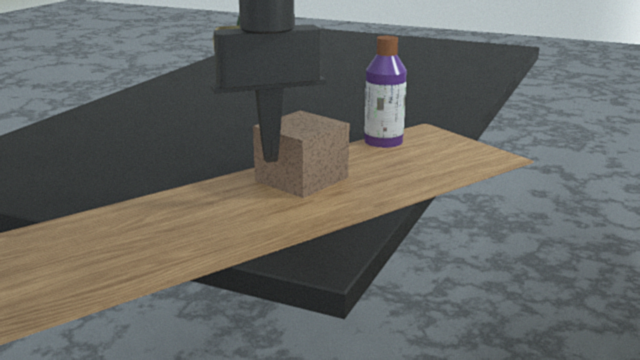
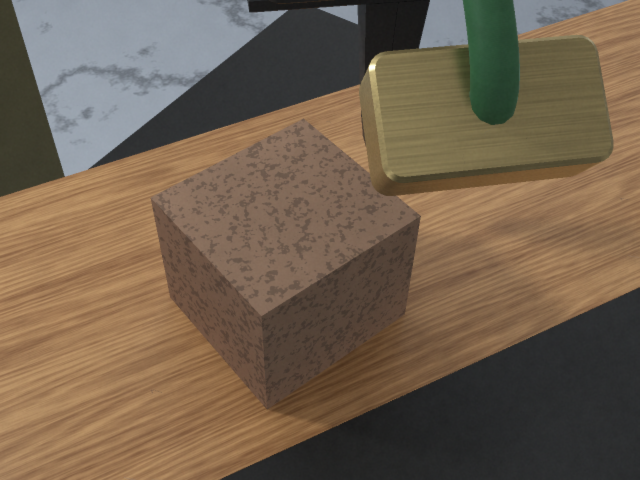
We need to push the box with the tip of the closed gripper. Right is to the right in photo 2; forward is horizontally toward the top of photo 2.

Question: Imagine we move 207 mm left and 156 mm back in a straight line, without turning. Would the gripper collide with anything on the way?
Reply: Yes.
